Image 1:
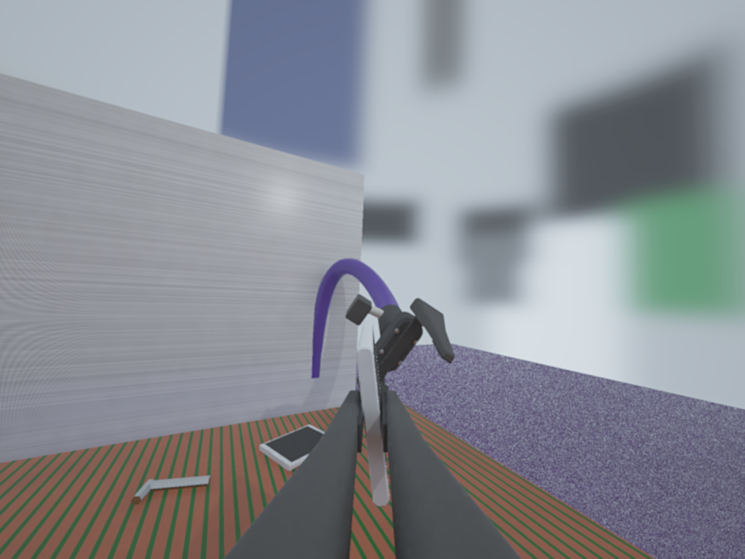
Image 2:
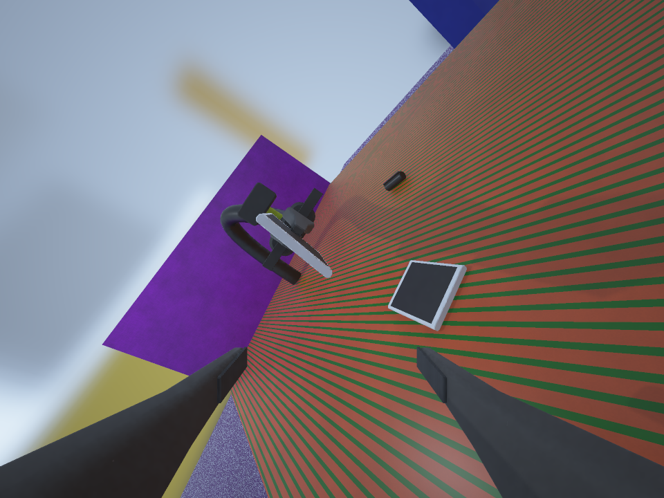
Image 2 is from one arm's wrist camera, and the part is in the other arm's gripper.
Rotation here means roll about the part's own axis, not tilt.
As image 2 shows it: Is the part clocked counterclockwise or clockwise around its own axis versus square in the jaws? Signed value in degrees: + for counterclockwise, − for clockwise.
-6
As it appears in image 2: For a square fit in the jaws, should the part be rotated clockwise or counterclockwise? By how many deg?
6° counterclockwise
